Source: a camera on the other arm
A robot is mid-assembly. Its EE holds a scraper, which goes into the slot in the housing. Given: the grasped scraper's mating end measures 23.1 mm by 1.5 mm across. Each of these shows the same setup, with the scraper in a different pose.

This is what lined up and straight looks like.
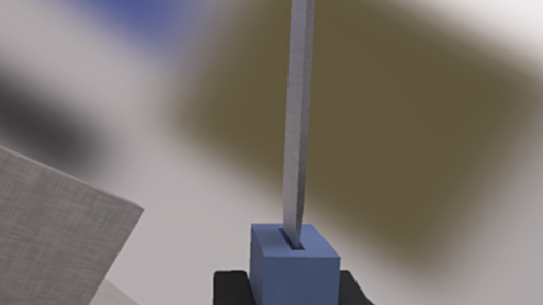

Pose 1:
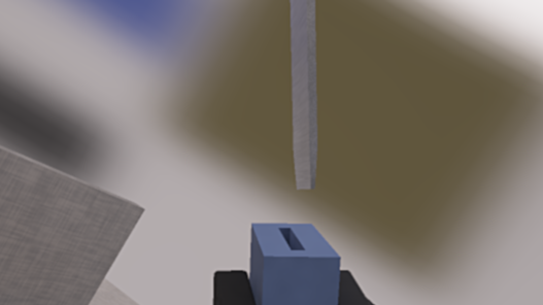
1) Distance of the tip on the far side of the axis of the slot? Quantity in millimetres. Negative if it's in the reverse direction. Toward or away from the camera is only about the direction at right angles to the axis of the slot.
-3

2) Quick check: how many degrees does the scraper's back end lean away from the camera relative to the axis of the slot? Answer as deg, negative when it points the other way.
7
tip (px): x=305, y=189
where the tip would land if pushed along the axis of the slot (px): x=302, y=240
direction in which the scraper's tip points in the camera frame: [0.04, 0.99, 0.12]

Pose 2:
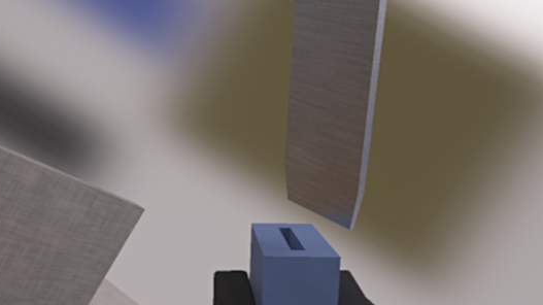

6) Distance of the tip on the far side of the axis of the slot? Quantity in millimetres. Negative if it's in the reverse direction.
-1

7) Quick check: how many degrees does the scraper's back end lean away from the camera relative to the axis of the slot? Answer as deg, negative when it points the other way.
-12
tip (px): x=318, y=213
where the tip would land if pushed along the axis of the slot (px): x=316, y=240
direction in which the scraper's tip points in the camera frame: [0.02, 0.90, 0.44]

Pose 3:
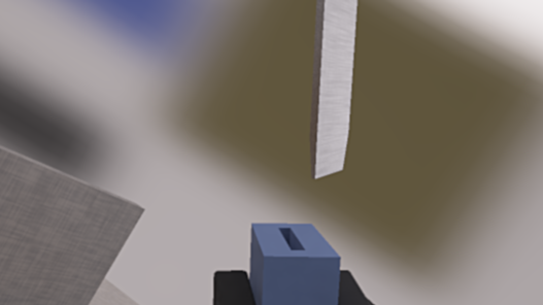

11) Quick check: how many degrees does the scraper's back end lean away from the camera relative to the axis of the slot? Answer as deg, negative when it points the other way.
0
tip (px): x=327, y=173
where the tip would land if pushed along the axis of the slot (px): x=323, y=238
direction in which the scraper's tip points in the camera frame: [0.00, 0.97, 0.25]

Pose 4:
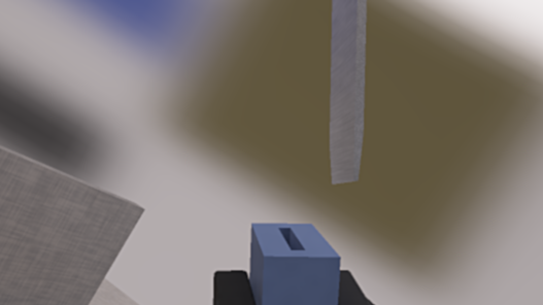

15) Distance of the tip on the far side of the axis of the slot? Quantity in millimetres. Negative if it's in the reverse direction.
-12

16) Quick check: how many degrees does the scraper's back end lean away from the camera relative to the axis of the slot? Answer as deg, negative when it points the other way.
8
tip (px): x=344, y=182
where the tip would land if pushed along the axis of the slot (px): x=339, y=252
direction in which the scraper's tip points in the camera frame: [0.01, 0.99, 0.11]

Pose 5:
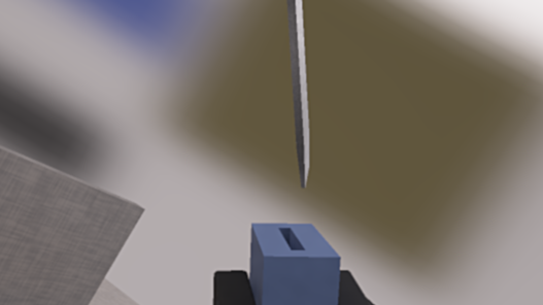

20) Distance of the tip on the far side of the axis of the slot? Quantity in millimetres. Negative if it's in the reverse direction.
1

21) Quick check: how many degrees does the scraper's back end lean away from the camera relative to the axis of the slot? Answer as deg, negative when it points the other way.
-6
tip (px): x=305, y=176
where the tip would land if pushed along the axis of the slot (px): x=302, y=237
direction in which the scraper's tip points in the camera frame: [0.13, 0.94, 0.33]

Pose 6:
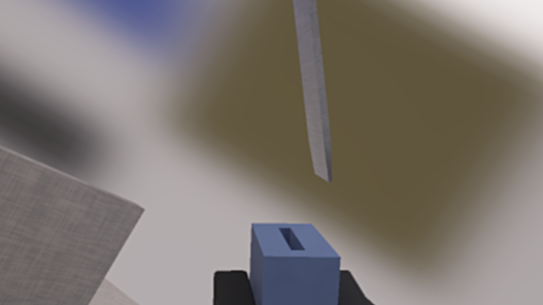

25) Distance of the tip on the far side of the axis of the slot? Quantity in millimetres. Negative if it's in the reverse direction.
14
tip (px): x=323, y=177
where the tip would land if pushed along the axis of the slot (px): x=320, y=227
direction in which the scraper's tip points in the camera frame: [0.16, 0.96, 0.22]

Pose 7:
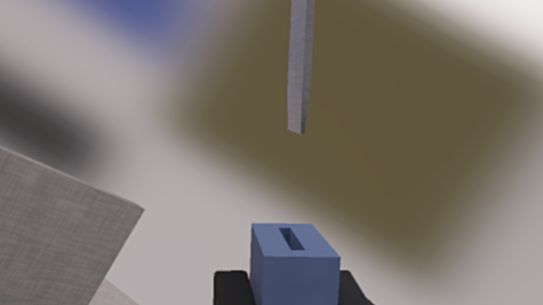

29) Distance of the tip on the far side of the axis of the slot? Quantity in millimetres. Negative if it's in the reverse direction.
0

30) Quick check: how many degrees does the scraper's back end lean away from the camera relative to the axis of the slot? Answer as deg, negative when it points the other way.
0
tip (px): x=295, y=131
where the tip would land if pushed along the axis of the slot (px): x=290, y=238
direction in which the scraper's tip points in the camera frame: [0.00, 0.97, 0.25]
